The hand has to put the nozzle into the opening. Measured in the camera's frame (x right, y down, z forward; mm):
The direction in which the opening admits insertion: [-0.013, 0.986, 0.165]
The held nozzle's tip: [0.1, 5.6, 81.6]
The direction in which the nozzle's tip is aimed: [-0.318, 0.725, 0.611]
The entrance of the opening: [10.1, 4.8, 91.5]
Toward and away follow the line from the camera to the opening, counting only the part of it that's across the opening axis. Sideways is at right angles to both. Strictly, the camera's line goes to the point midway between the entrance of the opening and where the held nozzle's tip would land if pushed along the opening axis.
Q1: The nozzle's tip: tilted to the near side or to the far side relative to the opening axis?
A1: Far side
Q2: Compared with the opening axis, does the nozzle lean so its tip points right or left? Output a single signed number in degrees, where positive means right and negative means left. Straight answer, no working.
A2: -20
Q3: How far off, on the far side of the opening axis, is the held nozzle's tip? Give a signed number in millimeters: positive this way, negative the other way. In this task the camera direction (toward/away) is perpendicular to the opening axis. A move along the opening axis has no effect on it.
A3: -11
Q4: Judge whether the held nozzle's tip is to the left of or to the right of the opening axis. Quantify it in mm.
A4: Left, 9 mm
